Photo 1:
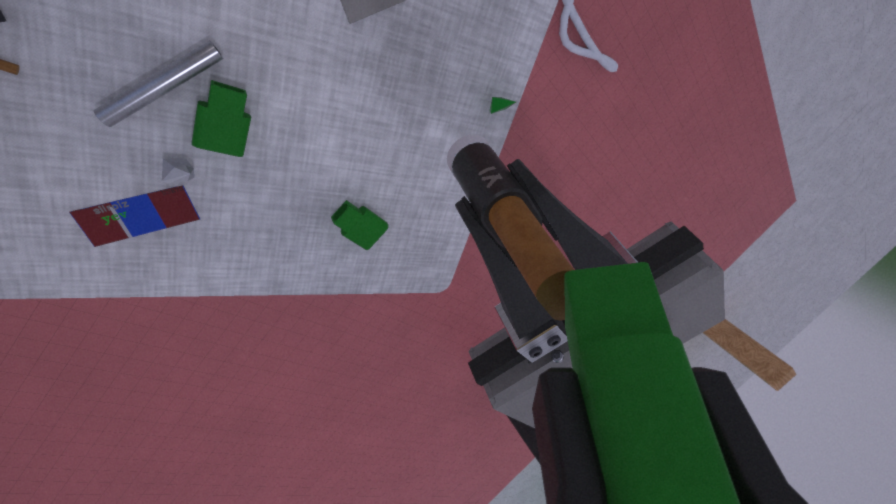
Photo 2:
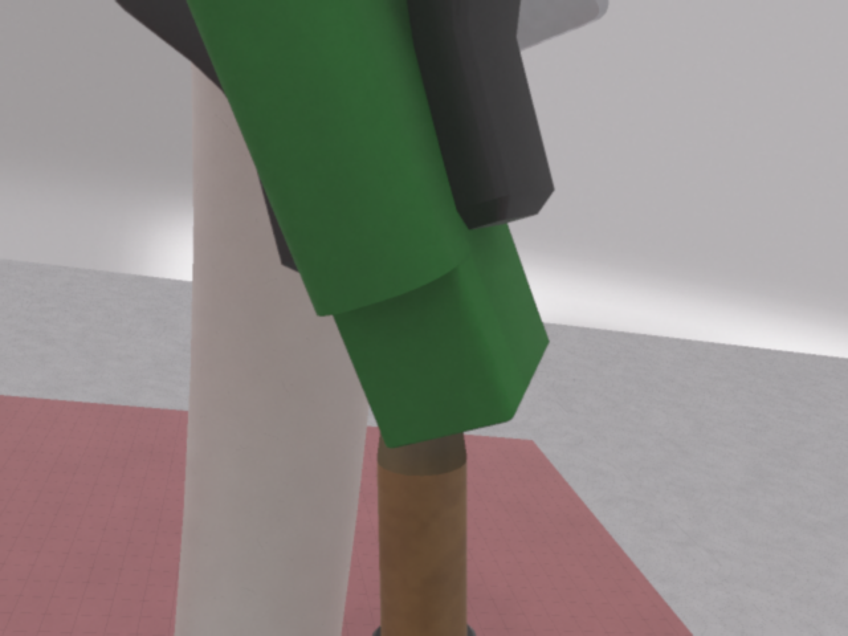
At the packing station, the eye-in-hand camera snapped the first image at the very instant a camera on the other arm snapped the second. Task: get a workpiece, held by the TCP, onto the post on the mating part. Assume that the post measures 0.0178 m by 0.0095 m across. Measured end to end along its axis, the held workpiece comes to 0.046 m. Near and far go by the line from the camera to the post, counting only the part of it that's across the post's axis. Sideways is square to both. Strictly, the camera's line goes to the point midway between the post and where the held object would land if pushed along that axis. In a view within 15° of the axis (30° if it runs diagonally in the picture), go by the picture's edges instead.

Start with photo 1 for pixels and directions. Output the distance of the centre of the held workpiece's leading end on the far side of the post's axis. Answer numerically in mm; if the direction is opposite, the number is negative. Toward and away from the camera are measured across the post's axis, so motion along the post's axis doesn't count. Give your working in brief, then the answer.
Photo 1: leading end at [601, 298], post at [564, 296]
Photo 2: leading end at [474, 392], post at [421, 443]
Let g be the gap along the axis, d the offset away from photo 1's camera, and s the offset to the right in photo 1
s ≈ 5.8 mm
In photo 1 it looks 3.9 mm out along the axis: 0.84 g + 0.54 d - 0.02 s = 3.9
In photo 2 it looks 5.5 mm out along the axis: 0.93 g - 0.36 d + 0.01 s = 5.5
Solving: g = 5.4 mm, d = -1.0 mm
Answer: -1.0
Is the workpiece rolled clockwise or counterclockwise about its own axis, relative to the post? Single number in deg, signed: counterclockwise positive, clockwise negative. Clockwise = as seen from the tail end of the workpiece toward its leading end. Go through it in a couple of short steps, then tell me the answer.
Across its leading end, its midline runs from [564, 301] to [640, 294]
Matched to the post, that would run from [566, 307] to [639, 288]
So it's rolled about 19° clockwise
Answer: -19
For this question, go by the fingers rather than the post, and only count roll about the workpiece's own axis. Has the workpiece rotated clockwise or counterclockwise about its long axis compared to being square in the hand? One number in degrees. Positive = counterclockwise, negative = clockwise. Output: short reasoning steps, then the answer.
Across its leading end, its midline runs from [564, 301] to [640, 294]
Square in the fingers, that would run from [565, 298] to [638, 297]
So it's rolled about 12° counterclockwise
Answer: 12
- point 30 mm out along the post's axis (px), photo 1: [657, 433]
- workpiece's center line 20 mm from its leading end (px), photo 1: [627, 402]
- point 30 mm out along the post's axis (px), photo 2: [418, 165]
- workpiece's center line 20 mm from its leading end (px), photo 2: [409, 221]
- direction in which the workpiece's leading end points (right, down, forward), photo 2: [0.35, 0.91, 0.21]
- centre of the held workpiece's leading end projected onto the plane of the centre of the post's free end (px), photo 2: [474, 439]
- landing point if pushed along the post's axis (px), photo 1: [587, 278]
